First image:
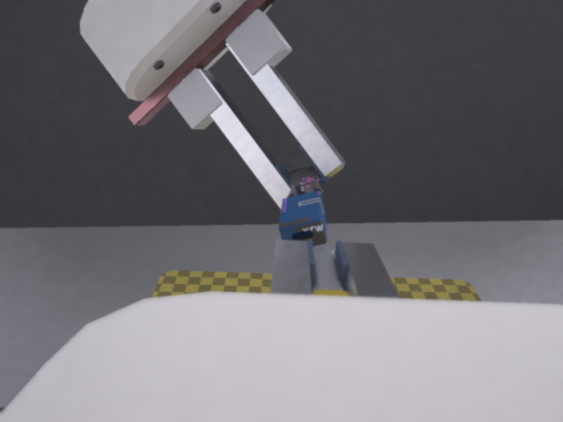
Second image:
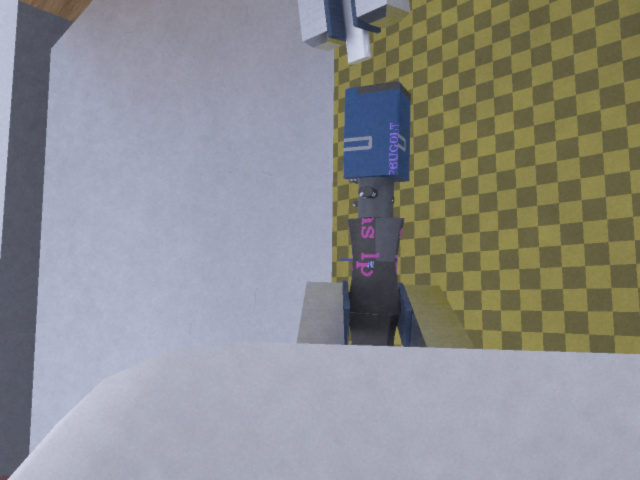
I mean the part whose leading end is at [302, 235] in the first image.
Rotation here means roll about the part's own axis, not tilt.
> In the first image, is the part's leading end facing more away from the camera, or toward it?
toward

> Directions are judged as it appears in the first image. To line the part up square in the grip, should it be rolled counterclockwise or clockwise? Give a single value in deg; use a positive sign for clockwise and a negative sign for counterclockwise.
-25
